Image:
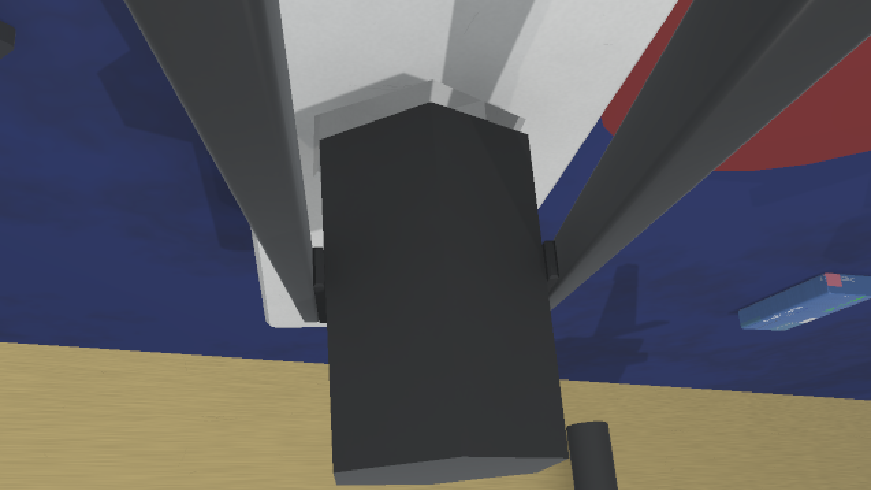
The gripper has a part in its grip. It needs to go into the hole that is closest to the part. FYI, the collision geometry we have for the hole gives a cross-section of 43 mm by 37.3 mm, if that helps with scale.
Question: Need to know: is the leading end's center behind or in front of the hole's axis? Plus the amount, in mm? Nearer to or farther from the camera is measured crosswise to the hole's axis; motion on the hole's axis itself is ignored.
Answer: In front, 6.6 mm
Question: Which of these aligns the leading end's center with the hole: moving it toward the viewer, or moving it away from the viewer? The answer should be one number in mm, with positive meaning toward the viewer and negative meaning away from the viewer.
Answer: -6.6
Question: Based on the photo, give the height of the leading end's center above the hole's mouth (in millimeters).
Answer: 7.6 mm
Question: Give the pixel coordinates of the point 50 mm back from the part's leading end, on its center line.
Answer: [441, 434]
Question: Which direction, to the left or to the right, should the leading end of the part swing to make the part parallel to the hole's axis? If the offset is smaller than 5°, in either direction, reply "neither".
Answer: neither
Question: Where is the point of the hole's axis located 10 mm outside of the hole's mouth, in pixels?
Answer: [417, 195]
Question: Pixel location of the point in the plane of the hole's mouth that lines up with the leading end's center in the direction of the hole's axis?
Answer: [417, 131]
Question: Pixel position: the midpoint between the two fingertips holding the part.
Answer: [425, 302]
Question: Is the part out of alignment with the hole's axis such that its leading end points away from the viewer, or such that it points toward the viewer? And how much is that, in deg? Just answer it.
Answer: Toward, 0.1°
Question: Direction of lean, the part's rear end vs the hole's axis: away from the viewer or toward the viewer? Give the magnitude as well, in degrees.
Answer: Away, 0.1°
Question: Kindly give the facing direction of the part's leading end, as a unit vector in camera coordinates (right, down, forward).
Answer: [-0.07, -0.96, 0.27]
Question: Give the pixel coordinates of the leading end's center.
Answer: [419, 167]
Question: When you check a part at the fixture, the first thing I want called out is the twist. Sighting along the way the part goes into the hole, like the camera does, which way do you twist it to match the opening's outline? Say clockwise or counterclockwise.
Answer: clockwise
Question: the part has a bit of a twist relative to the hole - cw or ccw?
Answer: ccw
